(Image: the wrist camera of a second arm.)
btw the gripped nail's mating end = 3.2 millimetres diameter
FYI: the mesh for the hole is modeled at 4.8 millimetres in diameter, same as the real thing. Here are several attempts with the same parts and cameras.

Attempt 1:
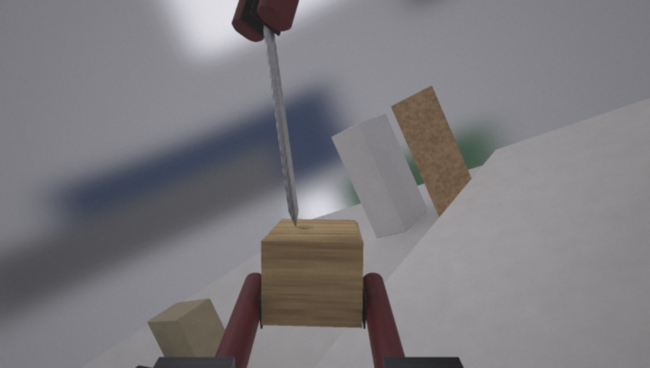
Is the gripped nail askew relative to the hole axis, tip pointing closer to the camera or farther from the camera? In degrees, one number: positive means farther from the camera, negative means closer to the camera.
0
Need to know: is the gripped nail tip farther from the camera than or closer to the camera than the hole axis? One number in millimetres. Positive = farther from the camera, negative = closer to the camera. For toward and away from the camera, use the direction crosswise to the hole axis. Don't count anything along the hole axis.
-9
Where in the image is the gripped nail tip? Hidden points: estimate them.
(295, 226)
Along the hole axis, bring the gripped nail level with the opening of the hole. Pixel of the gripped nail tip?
(295, 232)
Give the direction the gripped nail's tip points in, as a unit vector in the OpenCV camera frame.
[0.13, 0.99, 0.09]
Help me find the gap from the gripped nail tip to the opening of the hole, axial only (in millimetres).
2 mm

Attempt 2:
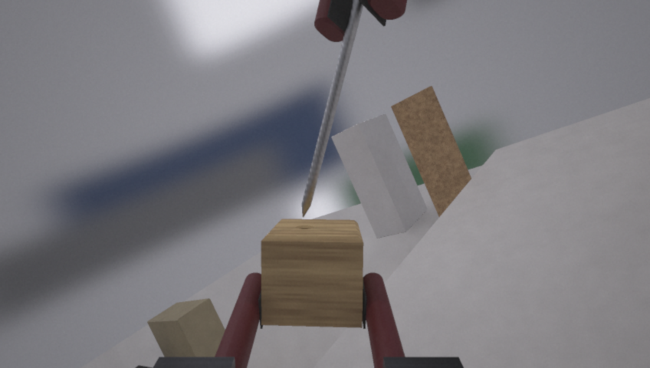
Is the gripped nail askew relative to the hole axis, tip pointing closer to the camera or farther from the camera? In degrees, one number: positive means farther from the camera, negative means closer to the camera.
18
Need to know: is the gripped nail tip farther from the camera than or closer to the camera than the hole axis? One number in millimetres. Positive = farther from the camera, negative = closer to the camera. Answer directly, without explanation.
0
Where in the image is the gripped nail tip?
(303, 216)
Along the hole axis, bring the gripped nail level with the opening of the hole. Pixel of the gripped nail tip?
(303, 227)
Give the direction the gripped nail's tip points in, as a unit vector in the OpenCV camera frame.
[-0.25, 0.90, 0.35]
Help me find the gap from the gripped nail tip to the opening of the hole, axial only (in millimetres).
3 mm

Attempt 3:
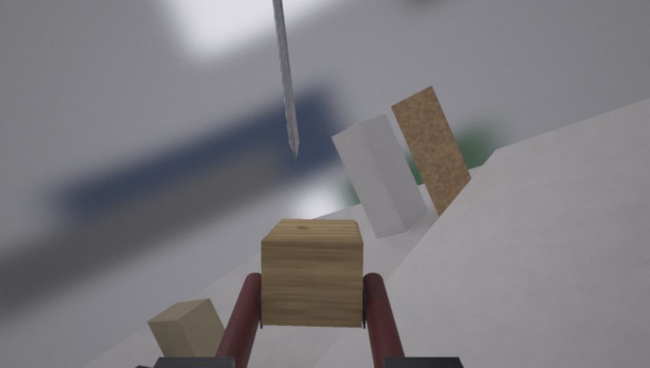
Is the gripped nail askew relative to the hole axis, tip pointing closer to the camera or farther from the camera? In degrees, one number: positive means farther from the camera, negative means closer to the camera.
-2
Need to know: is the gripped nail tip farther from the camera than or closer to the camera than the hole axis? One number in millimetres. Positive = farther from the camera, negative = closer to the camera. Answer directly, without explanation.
-2
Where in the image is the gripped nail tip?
(295, 158)
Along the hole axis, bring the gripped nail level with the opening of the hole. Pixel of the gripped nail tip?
(295, 228)
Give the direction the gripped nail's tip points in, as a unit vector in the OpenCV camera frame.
[0.11, 0.99, 0.05]
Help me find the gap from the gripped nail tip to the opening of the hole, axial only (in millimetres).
24 mm

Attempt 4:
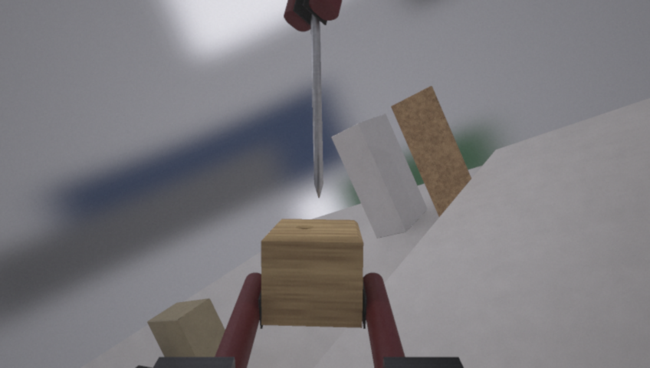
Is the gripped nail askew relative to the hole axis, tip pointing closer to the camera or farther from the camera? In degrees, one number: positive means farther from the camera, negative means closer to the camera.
-1
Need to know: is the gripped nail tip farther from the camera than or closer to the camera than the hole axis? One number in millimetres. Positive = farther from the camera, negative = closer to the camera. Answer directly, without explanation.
4
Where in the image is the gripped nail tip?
(319, 198)
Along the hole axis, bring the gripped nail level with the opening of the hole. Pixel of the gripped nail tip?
(318, 225)
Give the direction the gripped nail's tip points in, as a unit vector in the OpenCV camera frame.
[0.02, 1.00, 0.06]
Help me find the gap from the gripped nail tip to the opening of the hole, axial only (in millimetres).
10 mm

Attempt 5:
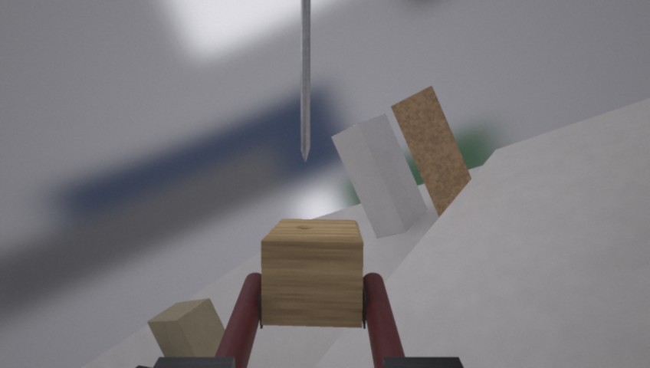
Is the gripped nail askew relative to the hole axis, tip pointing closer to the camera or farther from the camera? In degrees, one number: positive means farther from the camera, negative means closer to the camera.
0
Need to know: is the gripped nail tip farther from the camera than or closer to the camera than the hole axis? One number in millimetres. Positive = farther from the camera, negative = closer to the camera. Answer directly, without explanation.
0
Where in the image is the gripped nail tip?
(305, 162)
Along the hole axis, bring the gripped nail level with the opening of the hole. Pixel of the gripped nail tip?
(304, 227)
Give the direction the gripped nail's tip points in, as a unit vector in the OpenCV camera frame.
[-0.01, 1.00, 0.08]
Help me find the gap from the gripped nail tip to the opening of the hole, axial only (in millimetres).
22 mm

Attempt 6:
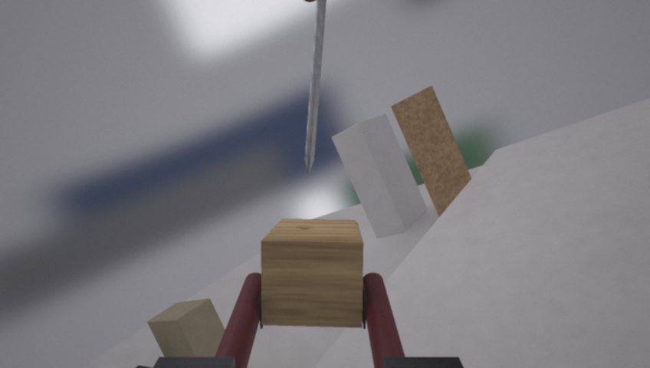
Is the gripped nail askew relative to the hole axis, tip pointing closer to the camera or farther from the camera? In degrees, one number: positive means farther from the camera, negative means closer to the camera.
0
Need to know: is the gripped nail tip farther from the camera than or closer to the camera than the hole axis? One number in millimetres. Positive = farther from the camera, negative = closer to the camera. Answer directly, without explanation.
1
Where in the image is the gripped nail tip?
(308, 173)
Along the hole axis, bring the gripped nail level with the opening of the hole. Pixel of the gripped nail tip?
(307, 226)
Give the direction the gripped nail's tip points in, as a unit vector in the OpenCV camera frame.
[-0.08, 0.99, 0.08]
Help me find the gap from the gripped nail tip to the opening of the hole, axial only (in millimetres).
18 mm

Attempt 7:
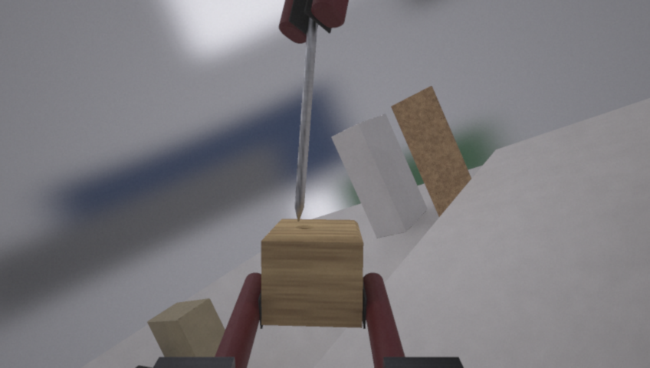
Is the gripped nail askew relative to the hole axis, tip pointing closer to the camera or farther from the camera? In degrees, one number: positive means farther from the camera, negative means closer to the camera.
3
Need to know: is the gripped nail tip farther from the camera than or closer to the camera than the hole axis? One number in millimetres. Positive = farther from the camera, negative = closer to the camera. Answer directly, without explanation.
-2
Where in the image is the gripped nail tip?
(298, 221)
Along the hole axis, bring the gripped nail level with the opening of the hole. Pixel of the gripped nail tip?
(298, 228)
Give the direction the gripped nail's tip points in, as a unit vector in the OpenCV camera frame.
[-0.08, 0.99, 0.13]
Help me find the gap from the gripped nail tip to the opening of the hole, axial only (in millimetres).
2 mm

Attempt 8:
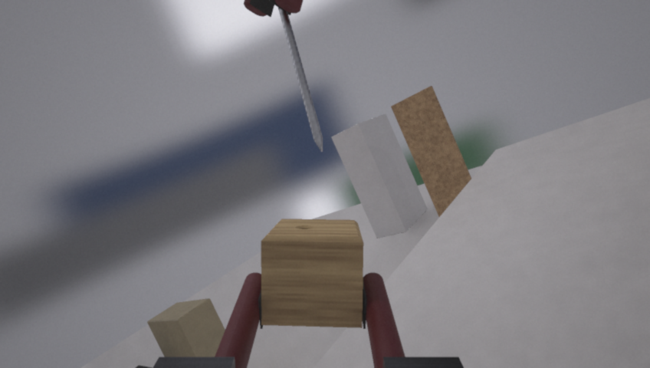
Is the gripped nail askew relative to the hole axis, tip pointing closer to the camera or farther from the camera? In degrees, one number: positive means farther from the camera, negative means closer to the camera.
-20
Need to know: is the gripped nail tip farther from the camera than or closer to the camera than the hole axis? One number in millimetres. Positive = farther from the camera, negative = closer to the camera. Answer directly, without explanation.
5
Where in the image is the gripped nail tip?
(321, 151)
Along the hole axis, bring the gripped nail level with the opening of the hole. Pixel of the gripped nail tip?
(321, 224)
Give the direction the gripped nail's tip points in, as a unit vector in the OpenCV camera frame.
[0.25, 0.93, -0.25]
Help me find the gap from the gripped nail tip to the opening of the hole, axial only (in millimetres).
26 mm
